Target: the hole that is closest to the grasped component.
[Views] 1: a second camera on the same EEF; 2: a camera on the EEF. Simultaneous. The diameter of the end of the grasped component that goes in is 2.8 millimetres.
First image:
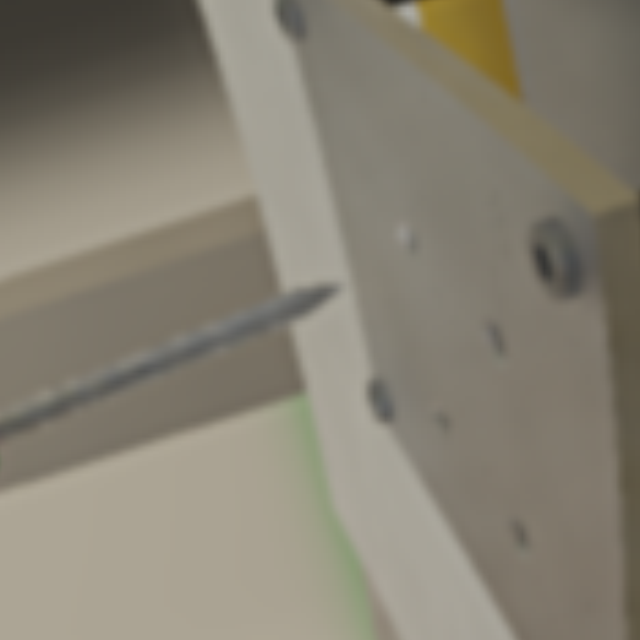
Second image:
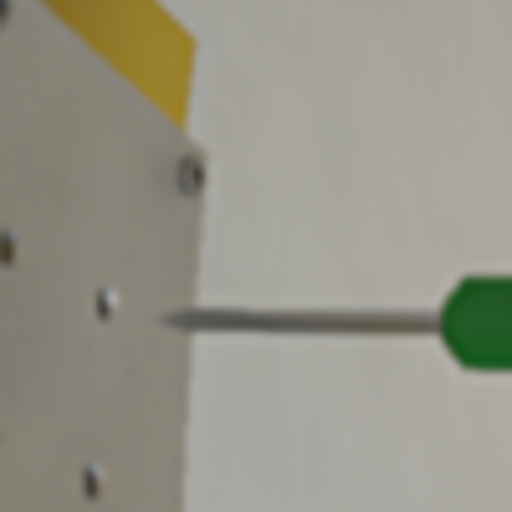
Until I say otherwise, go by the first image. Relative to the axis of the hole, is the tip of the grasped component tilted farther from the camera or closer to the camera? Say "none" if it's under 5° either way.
none
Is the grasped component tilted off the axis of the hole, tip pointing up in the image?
Yes
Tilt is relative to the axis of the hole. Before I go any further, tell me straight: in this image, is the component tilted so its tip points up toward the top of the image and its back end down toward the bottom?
Yes
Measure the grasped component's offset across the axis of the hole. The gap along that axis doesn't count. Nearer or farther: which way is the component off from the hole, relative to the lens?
Nearer
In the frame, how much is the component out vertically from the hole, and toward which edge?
2.0 mm, toward the bottom edge
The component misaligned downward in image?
Yes
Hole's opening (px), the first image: [407, 240]
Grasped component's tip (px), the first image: [343, 285]
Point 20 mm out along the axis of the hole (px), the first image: [208, 306]
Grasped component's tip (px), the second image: [157, 319]
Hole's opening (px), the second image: [107, 306]
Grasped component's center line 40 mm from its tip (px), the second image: [490, 323]
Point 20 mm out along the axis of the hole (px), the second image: [259, 295]
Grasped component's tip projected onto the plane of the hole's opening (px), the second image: [101, 323]
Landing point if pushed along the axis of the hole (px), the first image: [418, 260]
